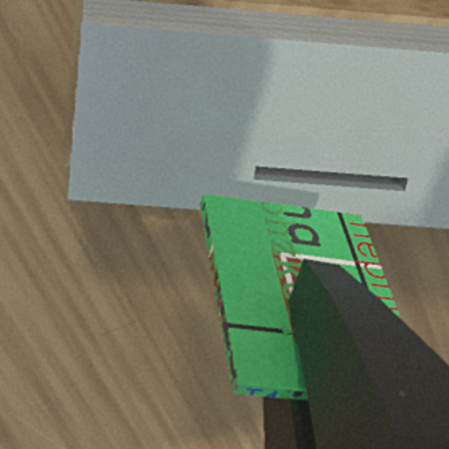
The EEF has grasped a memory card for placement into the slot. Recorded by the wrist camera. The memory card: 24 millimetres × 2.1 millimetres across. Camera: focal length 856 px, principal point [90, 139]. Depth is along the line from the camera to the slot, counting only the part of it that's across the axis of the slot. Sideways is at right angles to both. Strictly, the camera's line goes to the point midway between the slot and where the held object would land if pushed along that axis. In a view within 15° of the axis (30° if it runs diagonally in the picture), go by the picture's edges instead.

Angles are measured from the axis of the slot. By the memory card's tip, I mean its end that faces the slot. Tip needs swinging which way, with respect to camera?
Away from the camera.

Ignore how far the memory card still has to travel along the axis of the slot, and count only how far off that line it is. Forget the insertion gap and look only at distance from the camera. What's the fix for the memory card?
Move it away from the camera.

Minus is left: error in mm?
-9 mm

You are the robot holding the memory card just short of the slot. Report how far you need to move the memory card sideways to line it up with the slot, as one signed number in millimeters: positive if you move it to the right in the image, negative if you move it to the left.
+9 mm

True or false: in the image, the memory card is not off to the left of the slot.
False

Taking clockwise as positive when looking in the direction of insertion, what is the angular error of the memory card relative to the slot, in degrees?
7°

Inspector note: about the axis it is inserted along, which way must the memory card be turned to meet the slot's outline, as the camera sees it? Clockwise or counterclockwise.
counterclockwise

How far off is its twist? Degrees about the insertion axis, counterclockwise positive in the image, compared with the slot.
-7
